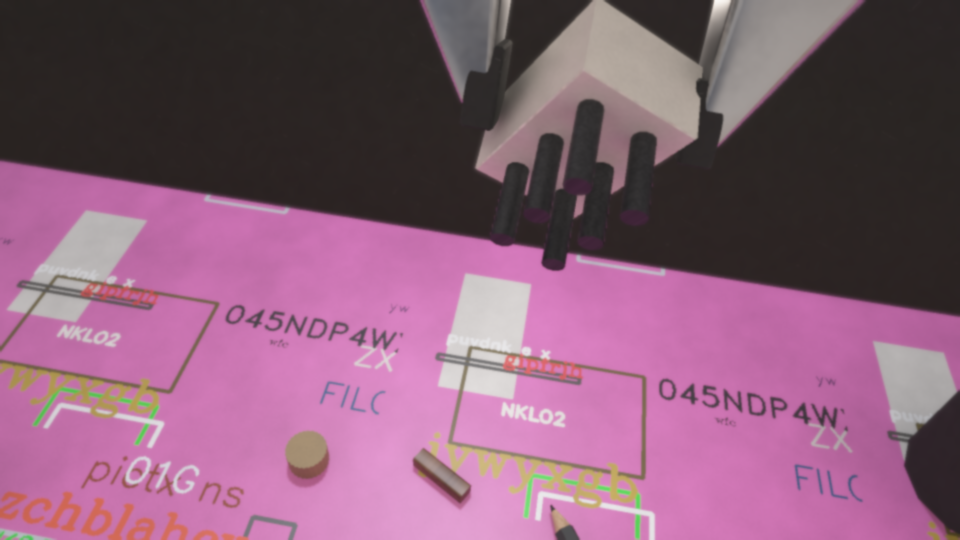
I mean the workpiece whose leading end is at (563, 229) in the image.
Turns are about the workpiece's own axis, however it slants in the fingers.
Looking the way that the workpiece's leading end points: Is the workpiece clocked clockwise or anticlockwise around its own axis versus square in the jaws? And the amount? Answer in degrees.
Anticlockwise, 28 degrees
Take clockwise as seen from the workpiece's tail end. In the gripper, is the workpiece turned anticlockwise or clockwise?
Anticlockwise
